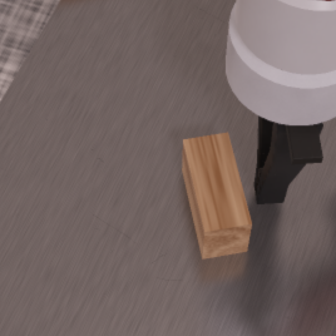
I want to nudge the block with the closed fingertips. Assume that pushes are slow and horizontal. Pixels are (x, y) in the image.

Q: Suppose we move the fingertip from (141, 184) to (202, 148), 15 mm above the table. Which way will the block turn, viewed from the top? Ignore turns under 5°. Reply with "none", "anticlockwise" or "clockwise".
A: clockwise
